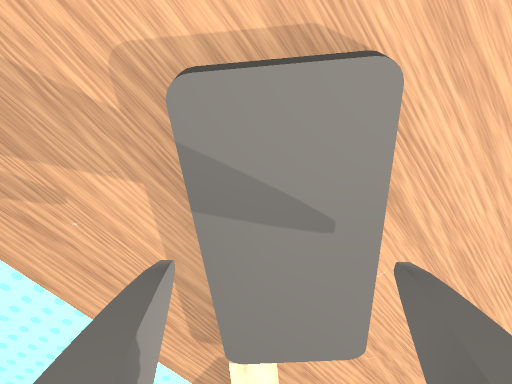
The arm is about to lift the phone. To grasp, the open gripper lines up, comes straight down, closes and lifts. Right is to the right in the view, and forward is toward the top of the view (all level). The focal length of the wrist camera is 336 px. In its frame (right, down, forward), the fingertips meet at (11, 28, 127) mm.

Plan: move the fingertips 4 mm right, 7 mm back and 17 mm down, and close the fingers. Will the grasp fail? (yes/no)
no
